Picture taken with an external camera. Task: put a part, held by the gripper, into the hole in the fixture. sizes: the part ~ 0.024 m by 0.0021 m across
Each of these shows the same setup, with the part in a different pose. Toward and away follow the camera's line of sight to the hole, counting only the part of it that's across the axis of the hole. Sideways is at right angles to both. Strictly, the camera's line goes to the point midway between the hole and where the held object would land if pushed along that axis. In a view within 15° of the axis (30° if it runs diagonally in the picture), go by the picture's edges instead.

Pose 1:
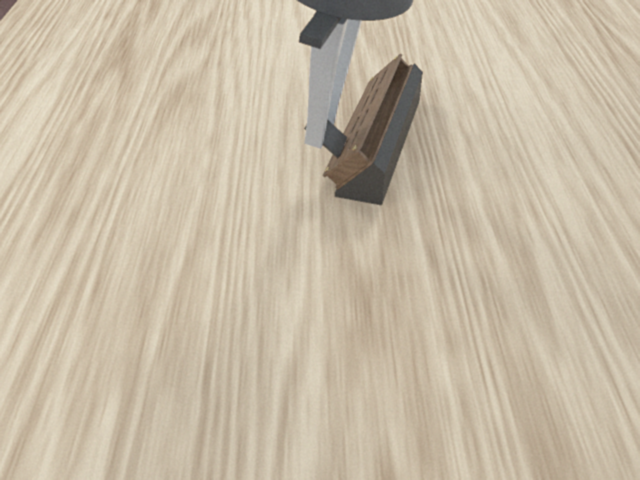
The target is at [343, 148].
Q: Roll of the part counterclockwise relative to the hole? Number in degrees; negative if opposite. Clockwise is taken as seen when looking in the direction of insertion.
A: -2.1

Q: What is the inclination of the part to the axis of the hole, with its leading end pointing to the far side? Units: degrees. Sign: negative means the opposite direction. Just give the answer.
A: 1.7

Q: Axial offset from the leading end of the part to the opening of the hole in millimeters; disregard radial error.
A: 1 mm

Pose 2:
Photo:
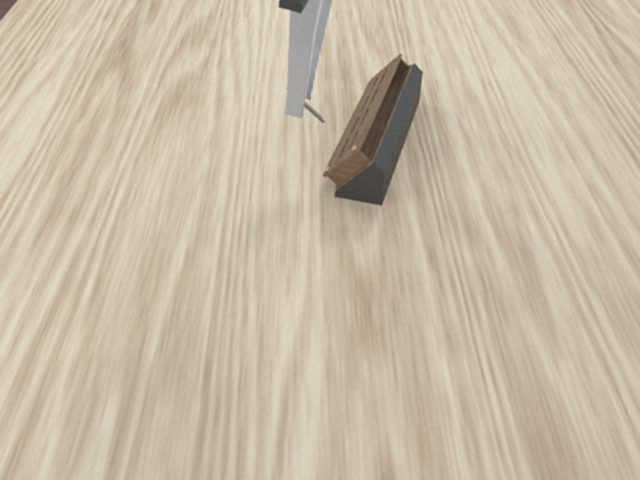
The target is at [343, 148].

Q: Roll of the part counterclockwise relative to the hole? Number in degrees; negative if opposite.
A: 31.2

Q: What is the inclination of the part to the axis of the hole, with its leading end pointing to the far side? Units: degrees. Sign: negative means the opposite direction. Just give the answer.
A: 3.3

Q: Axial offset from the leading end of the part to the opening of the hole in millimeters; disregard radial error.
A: 26 mm

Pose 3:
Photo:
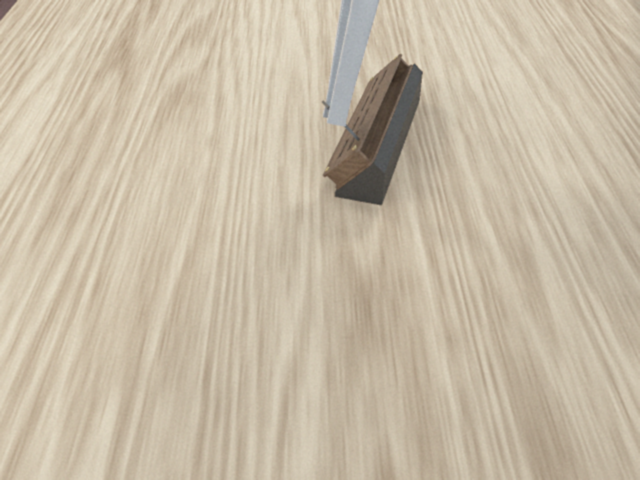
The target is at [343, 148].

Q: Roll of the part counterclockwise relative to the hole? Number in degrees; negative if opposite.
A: 32.0

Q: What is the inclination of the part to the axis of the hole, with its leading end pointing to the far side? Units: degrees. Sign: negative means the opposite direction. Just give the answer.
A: 5.5

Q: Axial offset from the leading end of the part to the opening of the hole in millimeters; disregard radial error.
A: 1 mm
